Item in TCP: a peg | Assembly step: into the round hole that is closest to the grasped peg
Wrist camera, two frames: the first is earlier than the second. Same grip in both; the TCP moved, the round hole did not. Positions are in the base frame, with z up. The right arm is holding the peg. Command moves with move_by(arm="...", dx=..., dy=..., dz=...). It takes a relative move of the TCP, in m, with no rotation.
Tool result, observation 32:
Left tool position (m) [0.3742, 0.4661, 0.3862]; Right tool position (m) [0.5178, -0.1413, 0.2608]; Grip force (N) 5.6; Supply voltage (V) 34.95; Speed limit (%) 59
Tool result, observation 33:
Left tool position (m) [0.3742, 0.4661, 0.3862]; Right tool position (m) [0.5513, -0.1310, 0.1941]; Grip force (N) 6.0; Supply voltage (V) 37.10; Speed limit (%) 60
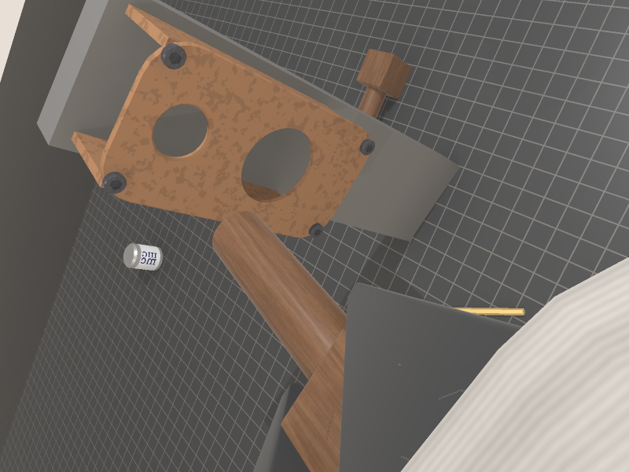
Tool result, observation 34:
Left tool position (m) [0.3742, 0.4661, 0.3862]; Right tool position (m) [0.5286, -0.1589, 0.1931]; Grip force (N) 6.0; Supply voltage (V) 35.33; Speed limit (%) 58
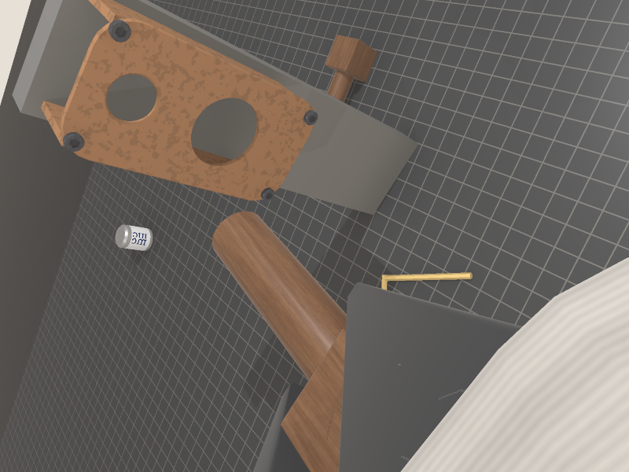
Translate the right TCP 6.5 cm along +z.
move_by(arm="right", dx=0.0000, dy=0.0000, dz=0.0650)
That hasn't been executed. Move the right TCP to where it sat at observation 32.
move_by(arm="right", dx=-0.0108, dy=0.0176, dz=0.0677)
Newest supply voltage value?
35.33 V
